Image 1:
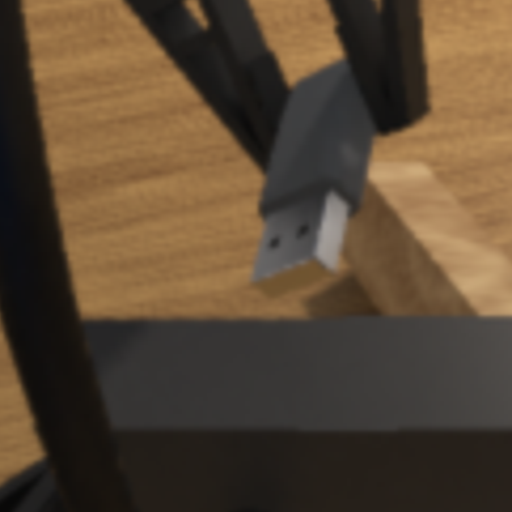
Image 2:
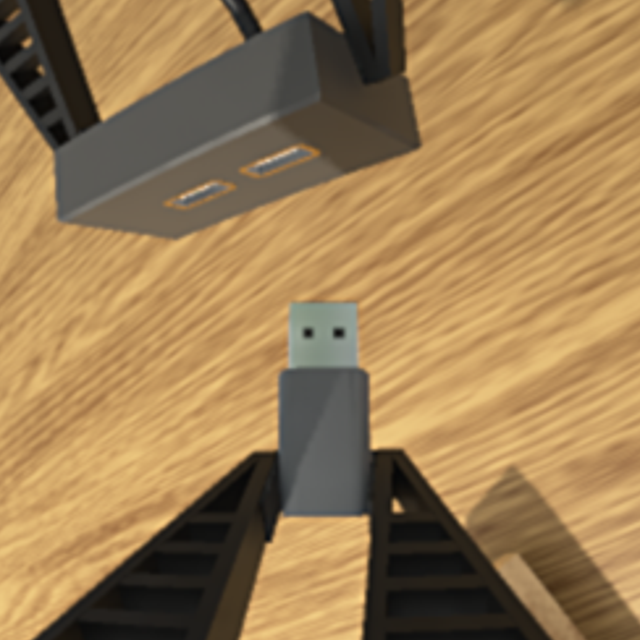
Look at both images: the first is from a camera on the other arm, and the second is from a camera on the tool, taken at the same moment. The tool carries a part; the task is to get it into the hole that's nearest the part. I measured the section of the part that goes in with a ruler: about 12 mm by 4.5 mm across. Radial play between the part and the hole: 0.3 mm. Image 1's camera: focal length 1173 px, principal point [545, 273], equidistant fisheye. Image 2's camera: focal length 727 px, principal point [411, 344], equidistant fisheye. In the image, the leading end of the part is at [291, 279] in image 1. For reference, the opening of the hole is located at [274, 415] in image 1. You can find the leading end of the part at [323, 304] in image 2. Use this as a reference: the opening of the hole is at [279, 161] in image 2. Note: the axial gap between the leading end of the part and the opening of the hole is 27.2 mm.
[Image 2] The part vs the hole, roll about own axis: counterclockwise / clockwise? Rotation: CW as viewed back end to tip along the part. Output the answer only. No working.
Clockwise
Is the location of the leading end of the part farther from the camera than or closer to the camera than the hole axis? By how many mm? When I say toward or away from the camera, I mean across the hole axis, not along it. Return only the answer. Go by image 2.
Farther, 2.1 mm
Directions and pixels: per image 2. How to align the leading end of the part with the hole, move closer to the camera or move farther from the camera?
Closer
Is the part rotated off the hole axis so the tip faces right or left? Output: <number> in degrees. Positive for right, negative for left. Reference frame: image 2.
9
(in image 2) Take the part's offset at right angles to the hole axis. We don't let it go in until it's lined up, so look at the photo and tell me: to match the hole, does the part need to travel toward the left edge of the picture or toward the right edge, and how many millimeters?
Toward the left edge, 4.0 mm
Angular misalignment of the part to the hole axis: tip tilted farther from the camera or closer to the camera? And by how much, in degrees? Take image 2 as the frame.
Farther, 6°
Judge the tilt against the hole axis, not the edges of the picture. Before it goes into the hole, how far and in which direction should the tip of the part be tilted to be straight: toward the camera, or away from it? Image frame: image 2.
6° toward the camera
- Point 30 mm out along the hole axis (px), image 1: [306, 243]
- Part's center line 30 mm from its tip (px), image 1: [330, 118]
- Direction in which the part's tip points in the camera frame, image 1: [-0.05, 0.79, -0.61]
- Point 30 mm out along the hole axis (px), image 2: [303, 322]
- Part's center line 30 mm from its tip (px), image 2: [325, 475]
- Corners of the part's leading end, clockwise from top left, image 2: [289, 301], [358, 301], [357, 307], [291, 308]
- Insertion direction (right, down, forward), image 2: [-0.18, -0.98, 0.08]
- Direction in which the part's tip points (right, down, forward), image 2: [-0.03, -0.98, 0.21]
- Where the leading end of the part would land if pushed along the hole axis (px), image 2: [301, 162]
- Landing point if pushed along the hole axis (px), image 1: [261, 438]
